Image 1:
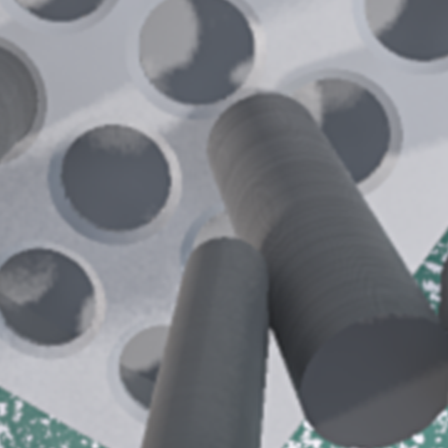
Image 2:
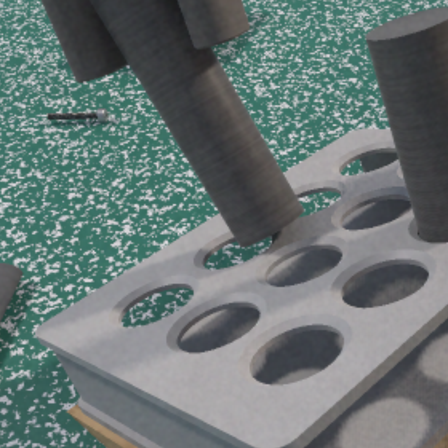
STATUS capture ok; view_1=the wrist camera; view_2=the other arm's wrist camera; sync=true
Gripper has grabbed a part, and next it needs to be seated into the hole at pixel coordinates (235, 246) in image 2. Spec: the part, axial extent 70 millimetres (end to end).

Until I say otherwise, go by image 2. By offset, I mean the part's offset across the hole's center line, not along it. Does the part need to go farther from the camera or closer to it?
Farther from the camera, by 4.2 mm.
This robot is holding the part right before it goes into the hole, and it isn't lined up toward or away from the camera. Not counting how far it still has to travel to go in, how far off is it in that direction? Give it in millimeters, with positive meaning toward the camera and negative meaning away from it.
+4.2 mm
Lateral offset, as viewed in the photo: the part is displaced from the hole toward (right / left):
Right
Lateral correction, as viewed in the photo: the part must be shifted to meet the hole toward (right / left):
Left
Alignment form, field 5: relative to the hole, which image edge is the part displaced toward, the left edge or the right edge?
Right edge
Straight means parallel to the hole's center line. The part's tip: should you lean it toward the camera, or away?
away
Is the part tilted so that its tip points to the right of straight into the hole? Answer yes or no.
yes
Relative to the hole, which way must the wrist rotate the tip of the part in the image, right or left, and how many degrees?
Left, 9 degrees
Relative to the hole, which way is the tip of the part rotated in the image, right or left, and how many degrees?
Right, 9 degrees
